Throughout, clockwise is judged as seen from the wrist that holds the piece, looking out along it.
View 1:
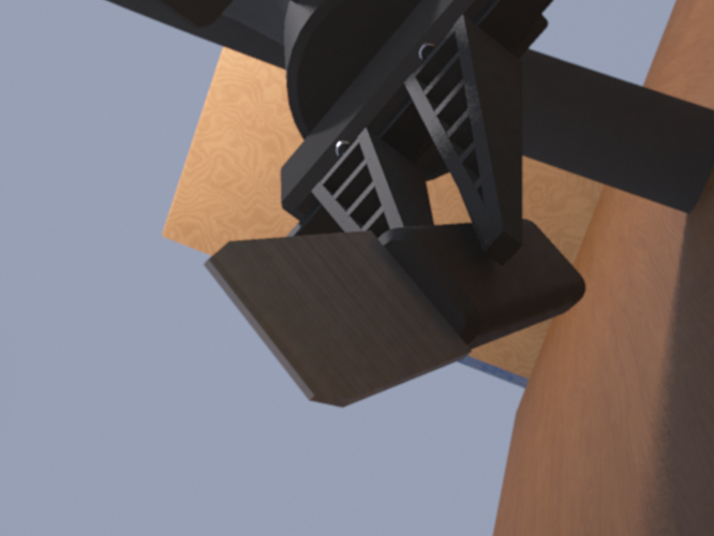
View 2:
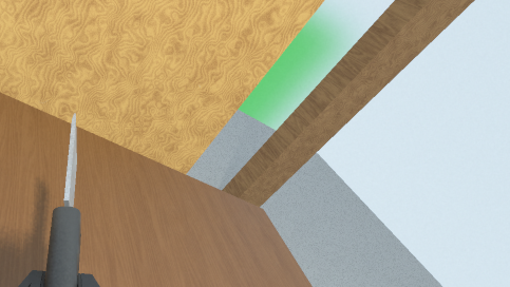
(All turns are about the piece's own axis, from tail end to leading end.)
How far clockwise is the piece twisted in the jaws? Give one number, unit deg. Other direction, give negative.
-5
